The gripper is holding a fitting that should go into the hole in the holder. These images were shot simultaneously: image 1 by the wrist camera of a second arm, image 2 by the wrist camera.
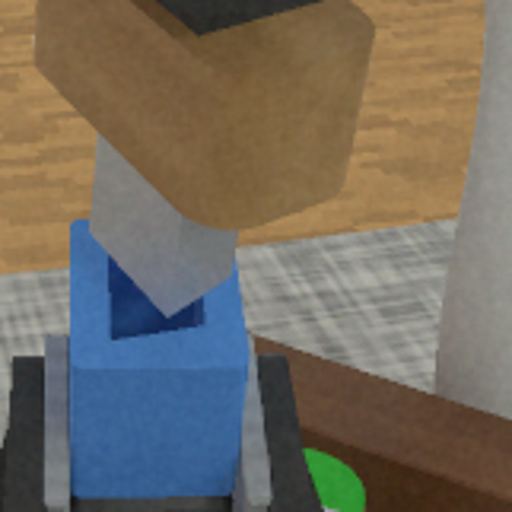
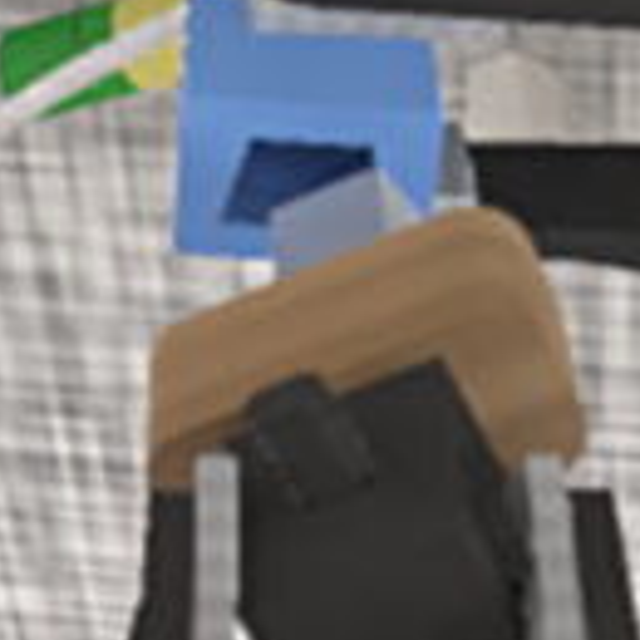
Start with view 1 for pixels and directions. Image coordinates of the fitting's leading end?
(164, 263)

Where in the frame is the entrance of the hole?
(155, 289)

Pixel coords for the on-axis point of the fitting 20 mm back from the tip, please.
(190, 54)

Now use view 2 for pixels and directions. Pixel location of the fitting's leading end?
(344, 224)

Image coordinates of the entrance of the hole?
(306, 186)

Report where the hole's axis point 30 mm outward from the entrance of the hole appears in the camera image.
(316, 455)

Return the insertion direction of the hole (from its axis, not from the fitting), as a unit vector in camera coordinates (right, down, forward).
[-0.02, -0.50, 0.87]

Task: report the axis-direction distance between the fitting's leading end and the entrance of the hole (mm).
5.2 mm

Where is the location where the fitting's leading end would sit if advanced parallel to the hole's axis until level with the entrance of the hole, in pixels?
(342, 184)

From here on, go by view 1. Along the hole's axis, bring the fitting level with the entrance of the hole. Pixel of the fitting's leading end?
(161, 310)

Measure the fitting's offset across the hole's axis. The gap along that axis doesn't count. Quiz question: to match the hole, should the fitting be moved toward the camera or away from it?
Away from it

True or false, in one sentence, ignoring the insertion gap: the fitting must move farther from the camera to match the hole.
True, it must move farther from the camera.

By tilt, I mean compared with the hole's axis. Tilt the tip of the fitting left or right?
Right

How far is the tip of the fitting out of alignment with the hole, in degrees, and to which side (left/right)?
3 degrees, left

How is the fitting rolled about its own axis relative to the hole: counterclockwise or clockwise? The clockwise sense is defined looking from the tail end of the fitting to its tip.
Counterclockwise

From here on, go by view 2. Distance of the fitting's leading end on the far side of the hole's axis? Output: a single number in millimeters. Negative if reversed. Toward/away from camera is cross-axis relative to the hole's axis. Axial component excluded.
0.0
